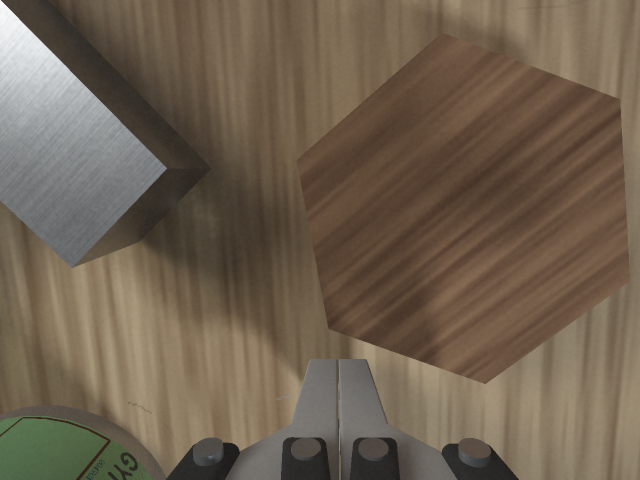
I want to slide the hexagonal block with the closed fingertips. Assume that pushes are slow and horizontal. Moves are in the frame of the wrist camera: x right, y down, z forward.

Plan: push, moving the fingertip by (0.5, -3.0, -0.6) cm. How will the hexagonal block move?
It slides, and turns clockwise by about 5° (seen from above).

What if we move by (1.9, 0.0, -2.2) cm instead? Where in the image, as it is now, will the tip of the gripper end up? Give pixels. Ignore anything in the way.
(443, 433)
